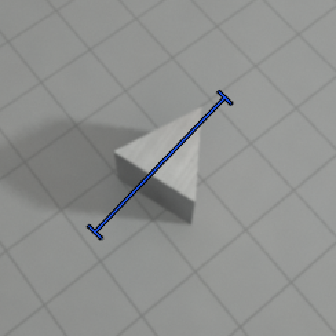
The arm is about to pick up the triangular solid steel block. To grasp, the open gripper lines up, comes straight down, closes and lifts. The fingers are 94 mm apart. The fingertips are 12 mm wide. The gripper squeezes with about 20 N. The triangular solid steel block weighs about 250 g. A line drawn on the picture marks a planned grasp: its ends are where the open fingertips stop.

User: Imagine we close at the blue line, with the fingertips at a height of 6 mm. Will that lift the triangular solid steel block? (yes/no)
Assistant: yes
